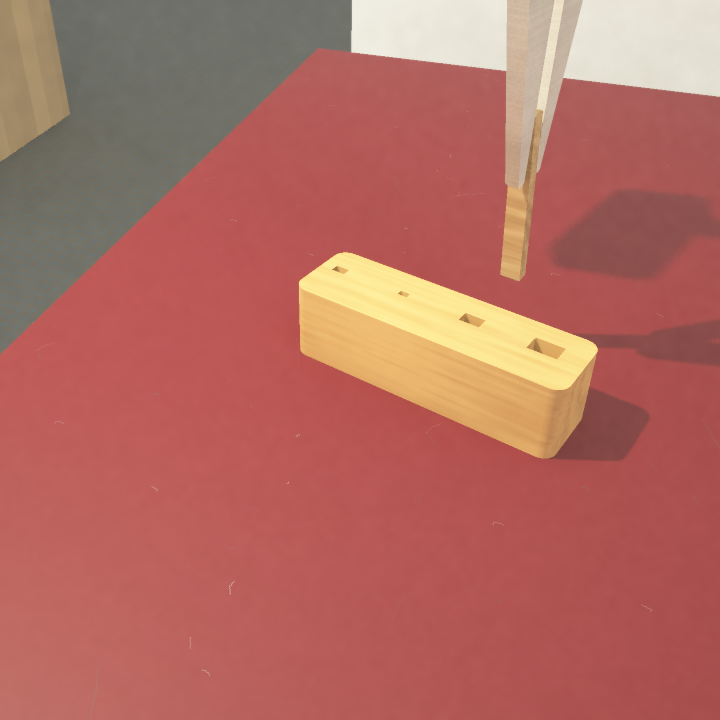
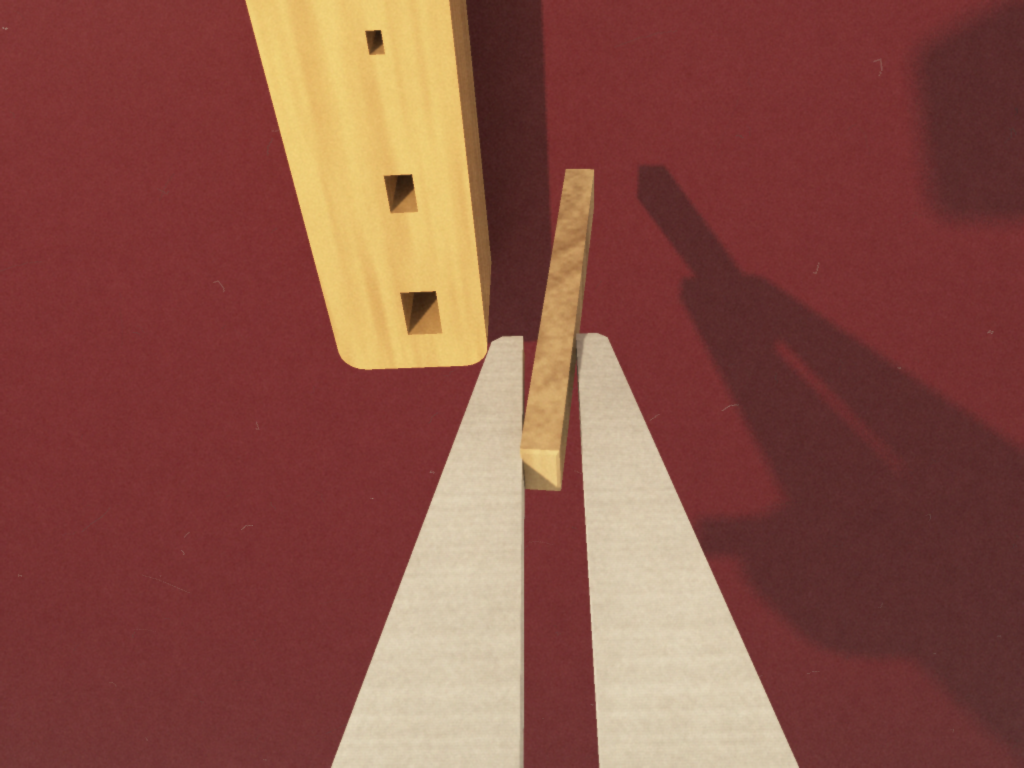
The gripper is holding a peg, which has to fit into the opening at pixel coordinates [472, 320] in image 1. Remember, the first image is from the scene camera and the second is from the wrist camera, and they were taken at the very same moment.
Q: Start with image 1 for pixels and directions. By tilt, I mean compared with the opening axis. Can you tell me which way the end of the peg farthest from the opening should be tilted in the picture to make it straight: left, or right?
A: Right
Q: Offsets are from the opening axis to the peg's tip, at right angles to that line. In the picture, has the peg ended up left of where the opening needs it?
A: No
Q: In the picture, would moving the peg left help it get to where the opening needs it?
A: Yes
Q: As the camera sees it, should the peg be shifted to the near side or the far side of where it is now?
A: the near side
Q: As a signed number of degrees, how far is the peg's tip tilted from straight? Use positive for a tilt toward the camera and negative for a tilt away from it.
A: -6°
